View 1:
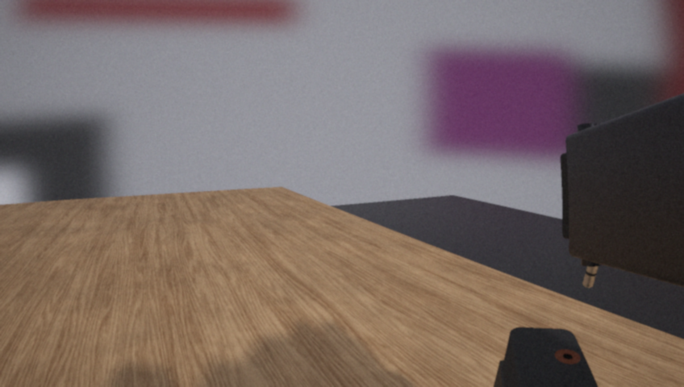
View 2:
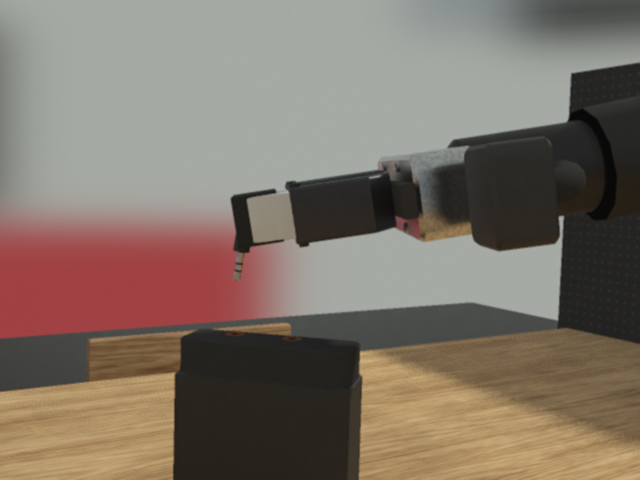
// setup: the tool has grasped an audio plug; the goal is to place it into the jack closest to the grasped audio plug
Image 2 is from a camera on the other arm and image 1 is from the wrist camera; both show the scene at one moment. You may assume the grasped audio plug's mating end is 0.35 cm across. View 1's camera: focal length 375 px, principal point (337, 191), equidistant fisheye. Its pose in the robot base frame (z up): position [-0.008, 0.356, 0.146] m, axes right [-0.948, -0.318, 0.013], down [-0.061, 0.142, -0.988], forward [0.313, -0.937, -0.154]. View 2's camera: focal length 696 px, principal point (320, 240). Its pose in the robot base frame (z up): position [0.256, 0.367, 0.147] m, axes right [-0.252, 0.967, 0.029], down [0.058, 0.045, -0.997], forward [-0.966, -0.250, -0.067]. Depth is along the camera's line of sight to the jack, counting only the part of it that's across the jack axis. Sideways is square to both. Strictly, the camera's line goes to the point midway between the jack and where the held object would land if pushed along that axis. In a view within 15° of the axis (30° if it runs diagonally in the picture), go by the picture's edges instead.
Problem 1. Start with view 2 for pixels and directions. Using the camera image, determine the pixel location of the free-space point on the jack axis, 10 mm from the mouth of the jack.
(235, 313)
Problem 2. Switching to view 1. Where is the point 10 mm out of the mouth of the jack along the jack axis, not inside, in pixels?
(575, 330)
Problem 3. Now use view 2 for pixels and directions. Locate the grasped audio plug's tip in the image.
(236, 280)
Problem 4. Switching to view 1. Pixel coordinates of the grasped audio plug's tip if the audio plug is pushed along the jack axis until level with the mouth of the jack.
(569, 356)
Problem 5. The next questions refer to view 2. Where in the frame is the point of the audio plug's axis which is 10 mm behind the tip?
(239, 259)
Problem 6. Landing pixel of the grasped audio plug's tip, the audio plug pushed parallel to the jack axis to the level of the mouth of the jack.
(235, 333)
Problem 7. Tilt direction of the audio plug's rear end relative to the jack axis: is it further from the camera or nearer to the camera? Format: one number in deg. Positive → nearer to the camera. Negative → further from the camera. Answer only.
+2
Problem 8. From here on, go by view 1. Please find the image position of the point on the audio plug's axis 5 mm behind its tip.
(591, 271)
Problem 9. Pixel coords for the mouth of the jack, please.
(567, 356)
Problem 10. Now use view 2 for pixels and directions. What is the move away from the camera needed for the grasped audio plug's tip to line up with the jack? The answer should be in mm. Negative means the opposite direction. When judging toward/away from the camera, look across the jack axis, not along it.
-0.6
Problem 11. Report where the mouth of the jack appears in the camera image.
(234, 333)
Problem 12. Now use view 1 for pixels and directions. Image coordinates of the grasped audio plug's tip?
(587, 285)
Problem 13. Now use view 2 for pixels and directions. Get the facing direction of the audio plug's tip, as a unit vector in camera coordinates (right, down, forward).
[-0.17, 0.98, 0.09]
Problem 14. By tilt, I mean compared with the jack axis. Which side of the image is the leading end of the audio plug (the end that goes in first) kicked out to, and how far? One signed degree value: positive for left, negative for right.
8°
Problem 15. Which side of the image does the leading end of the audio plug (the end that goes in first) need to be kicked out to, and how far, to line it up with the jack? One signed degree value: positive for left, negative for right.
-8°
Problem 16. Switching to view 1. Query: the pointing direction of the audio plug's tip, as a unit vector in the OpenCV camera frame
[0.02, 0.96, 0.29]
